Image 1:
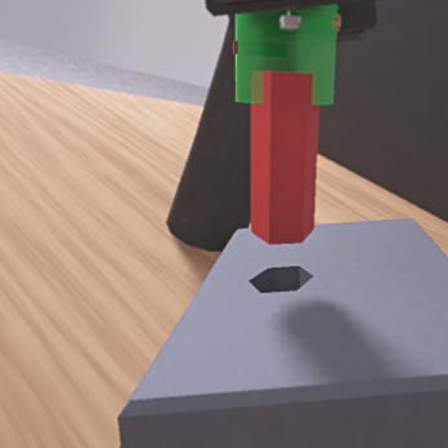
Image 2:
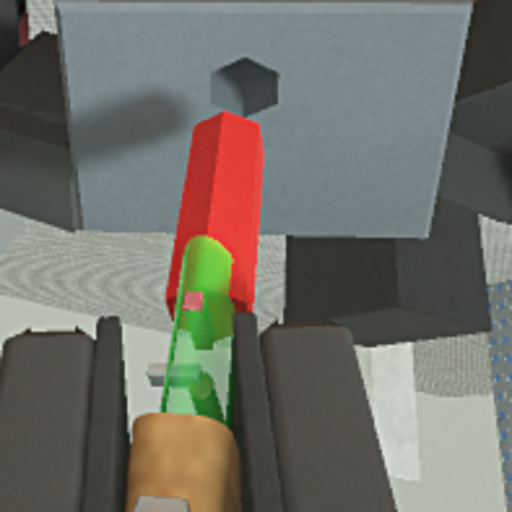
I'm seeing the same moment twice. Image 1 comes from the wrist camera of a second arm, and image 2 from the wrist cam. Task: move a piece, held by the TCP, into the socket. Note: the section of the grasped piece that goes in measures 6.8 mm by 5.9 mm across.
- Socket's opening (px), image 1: (281, 278)
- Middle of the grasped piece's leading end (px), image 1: (283, 232)
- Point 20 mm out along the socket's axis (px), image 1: (269, 100)
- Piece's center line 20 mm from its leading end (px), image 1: (287, 39)
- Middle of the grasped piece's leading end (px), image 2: (229, 136)
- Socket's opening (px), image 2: (244, 88)
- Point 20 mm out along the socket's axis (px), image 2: (254, 262)
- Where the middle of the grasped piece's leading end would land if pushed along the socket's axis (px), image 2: (228, 94)
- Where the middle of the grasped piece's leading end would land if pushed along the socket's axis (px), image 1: (286, 284)

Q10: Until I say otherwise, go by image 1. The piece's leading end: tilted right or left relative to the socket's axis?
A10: Left

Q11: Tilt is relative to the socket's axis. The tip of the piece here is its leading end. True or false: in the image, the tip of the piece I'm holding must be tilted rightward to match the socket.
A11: True

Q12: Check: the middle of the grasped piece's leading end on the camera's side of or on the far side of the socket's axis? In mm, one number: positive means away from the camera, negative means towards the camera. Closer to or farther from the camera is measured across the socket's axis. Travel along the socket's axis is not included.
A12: -1.6

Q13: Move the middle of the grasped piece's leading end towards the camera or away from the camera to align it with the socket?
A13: Away

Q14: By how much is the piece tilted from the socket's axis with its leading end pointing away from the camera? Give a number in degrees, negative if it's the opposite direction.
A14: +7

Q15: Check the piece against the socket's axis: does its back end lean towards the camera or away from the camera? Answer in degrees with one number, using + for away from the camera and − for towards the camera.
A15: -7

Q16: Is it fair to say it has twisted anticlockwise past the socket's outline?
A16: Yes

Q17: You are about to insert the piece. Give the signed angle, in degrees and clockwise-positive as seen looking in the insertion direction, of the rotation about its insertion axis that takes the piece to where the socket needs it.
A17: +9°

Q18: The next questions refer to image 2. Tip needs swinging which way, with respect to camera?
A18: Away from the camera.

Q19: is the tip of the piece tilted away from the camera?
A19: no
